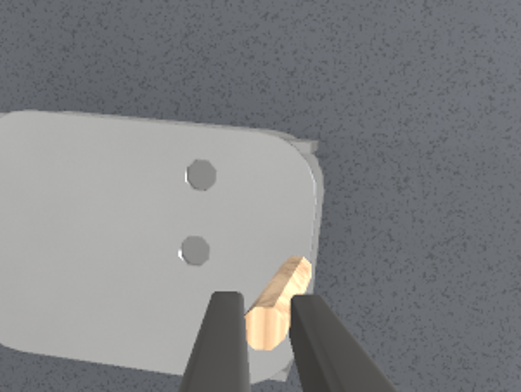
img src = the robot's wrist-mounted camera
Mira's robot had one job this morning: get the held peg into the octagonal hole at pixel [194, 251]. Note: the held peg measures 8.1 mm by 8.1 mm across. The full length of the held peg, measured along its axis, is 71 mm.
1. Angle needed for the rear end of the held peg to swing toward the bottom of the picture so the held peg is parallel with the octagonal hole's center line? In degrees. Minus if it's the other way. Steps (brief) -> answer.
Tip at (296, 270)
50 mm back along its center line: (275, 306)
If it were straight, that would be at (272, 314)
The difference has a component of 8.4 px toward the top of the picture
At about 4.57 px/mm, that's 8.4 / 4.57 = 1.8 mm
Its rear end leans asin(1.8 / 50) = 2° that way, so its tip points toward the bottom of the picture
=> 2
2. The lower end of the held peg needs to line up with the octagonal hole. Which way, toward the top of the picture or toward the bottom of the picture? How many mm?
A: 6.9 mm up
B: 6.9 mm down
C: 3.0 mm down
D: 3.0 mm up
D
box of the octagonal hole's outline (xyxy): [180, 236, 209, 266]
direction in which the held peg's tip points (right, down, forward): [0.18, -0.14, 0.97]
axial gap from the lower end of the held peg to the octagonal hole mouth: 8.4 mm
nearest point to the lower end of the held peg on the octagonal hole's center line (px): (187, 256)
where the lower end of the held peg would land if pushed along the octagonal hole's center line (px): (299, 265)
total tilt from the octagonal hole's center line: 2°
